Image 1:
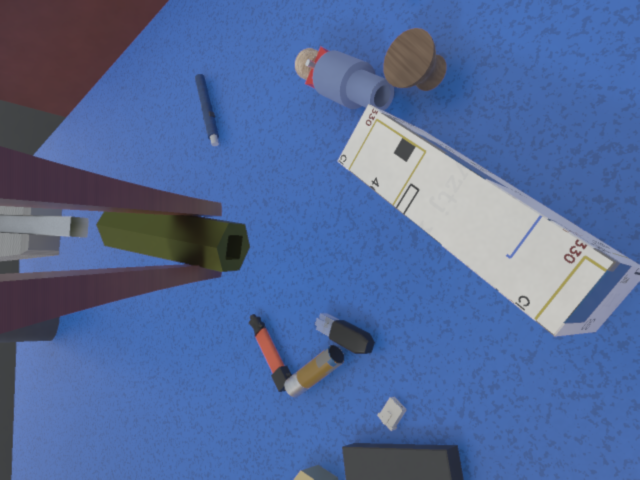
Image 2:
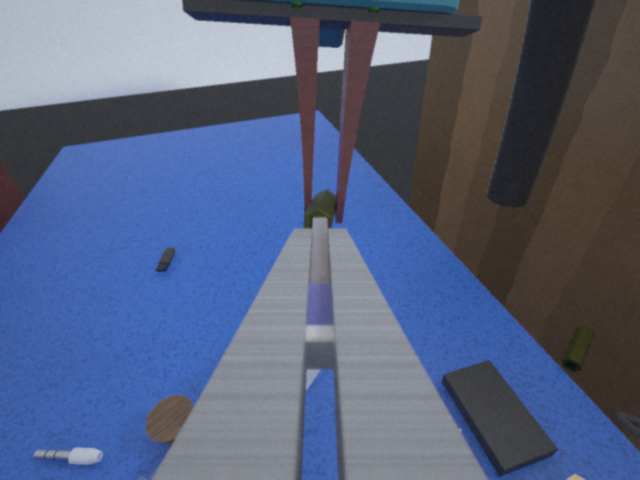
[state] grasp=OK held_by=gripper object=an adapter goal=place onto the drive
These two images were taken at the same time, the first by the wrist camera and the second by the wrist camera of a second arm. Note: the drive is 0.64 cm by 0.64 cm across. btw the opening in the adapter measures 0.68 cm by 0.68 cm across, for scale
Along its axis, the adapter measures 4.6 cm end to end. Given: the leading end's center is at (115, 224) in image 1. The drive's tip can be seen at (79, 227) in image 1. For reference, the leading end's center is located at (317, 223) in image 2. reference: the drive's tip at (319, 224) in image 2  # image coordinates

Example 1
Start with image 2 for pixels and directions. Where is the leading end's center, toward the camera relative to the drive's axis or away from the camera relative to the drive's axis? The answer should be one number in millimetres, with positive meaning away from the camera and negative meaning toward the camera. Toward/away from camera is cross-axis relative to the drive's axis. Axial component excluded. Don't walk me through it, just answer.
4.1

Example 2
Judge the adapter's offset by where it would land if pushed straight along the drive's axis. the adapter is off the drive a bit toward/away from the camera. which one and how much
away, 4.1 mm

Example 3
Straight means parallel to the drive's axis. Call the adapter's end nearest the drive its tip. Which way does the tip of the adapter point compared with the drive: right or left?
Left

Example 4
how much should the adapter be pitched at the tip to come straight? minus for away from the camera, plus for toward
-2°

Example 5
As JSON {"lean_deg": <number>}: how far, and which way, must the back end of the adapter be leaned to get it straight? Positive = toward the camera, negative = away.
{"lean_deg": 2}
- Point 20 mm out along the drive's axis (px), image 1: (122, 228)
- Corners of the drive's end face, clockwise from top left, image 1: (70, 216), (88, 218), (87, 237), (69, 236)
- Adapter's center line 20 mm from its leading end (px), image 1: (163, 233)
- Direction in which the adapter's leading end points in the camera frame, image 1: [-0.89, -0.15, 0.44]
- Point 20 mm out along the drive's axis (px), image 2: (319, 210)
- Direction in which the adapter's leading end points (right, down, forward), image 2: [-0.11, 0.34, -0.93]
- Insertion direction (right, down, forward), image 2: [0.00, 0.38, -0.93]
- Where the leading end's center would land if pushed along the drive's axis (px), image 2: (317, 232)
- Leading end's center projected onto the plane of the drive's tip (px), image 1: (90, 224)

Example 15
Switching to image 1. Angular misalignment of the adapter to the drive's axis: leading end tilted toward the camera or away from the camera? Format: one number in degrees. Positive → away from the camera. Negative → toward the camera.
-2

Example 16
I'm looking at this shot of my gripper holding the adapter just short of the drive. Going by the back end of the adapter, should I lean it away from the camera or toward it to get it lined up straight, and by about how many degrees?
Toward the camera, 2°
